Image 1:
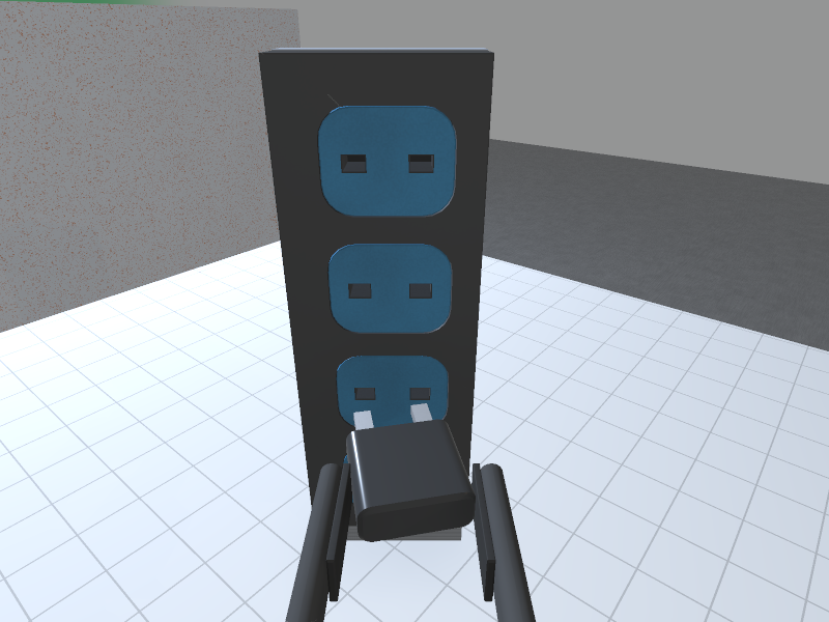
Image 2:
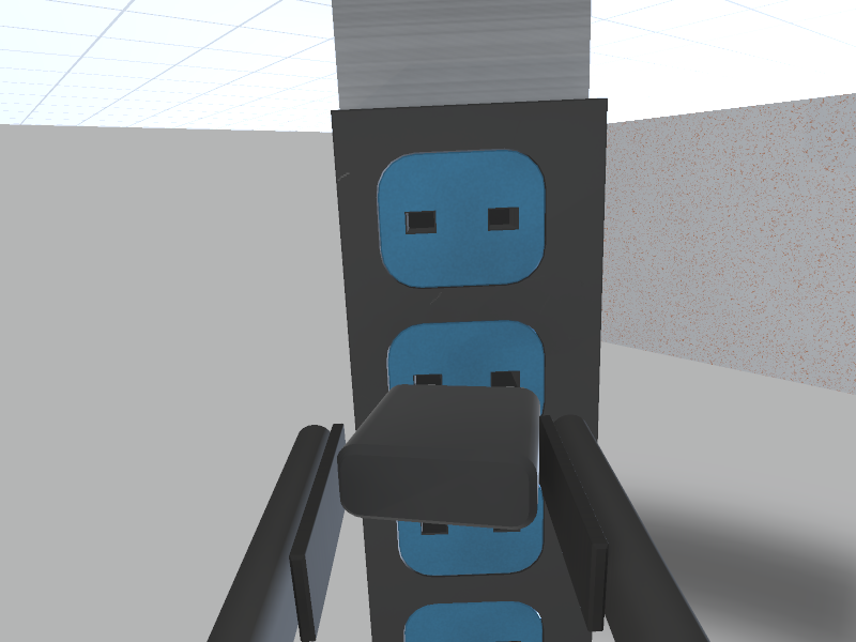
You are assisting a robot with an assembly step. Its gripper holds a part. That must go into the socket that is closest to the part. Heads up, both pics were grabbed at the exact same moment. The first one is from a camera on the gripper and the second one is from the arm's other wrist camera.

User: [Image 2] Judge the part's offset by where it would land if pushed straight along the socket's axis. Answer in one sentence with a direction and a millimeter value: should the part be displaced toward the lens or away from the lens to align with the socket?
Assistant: It should be displaced 0.8 mm away from the lens.

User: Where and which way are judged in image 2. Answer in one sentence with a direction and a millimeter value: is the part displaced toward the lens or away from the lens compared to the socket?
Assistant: It is displaced 0.8 mm toward the lens.

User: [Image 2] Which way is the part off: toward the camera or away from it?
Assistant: Toward the camera, 0.8 mm.

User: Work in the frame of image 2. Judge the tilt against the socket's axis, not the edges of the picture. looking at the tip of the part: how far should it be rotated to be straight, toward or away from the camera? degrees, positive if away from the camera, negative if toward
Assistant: -3°

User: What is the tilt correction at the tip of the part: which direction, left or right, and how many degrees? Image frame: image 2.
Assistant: Left, 11°

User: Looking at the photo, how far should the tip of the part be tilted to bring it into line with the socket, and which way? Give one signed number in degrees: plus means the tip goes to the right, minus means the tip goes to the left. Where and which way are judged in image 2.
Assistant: -11°

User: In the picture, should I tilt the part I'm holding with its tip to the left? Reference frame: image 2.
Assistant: Yes
